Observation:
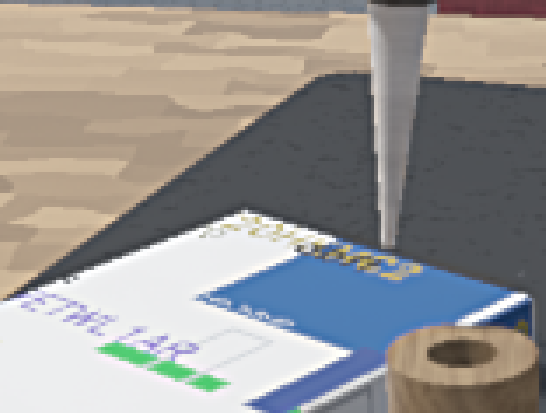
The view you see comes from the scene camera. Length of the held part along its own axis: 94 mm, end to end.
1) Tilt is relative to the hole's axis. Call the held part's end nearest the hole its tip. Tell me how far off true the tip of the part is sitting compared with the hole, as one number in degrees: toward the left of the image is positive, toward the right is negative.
4°

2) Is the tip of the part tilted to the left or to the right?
The tip is tilted to the left.

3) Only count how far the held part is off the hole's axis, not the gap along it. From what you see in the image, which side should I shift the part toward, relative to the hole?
The right

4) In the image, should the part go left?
No

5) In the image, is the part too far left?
Yes

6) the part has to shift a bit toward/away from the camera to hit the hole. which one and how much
toward, 9 mm
